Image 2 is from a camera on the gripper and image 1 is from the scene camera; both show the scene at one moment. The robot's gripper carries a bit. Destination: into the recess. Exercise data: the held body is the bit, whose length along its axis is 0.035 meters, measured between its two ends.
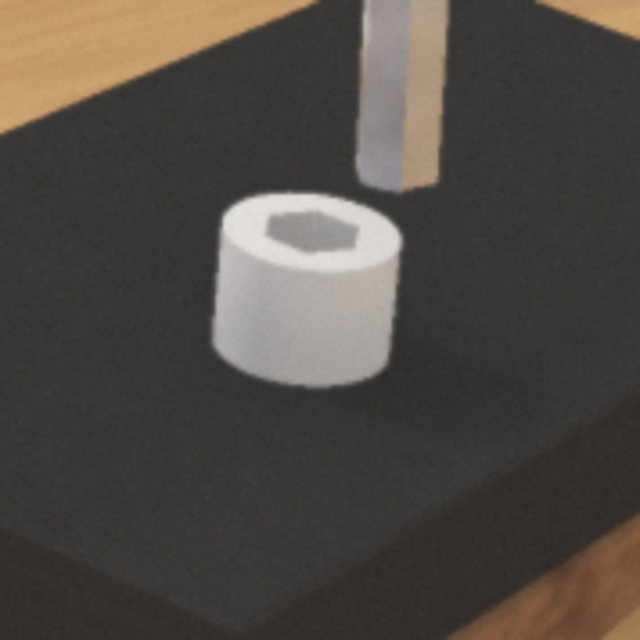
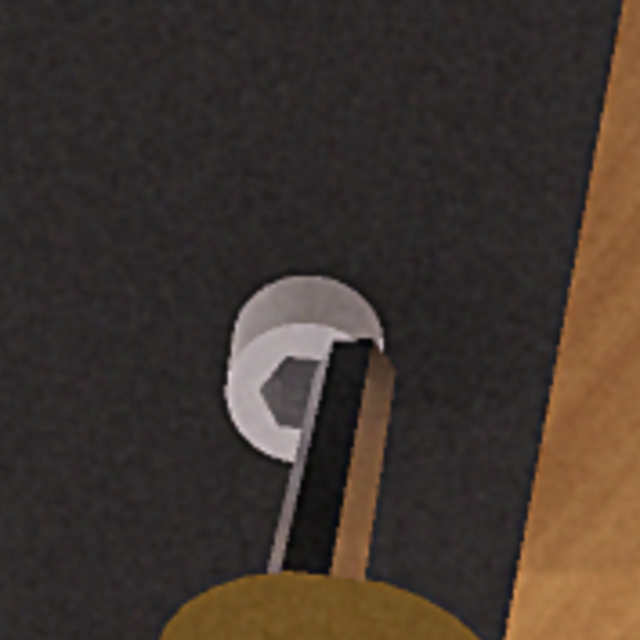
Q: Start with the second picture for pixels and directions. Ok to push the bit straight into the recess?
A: No. Swing the bit's rear end 5° to the right and 3° further from the camera, pivoting on its tip. Turn it 11° clockwise, as seen from its rear end. Move the bit 2.7 mm to the left and 3.0 mm further from the camera. Then slide it straight in.
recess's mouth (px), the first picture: [311, 231]
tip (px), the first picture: [396, 179]
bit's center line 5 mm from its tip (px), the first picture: [401, 79]
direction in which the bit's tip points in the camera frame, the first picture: [-0.10, 0.87, 0.47]
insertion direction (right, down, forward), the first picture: [-0.15, 0.83, 0.54]
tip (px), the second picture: [355, 369]
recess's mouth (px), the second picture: [304, 394]
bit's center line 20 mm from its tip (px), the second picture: [318, 562]
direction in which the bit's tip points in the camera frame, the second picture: [0.14, -0.41, 0.90]
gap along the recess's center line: 2.6 mm
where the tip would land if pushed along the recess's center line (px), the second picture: [355, 347]
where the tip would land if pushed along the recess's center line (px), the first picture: [391, 229]
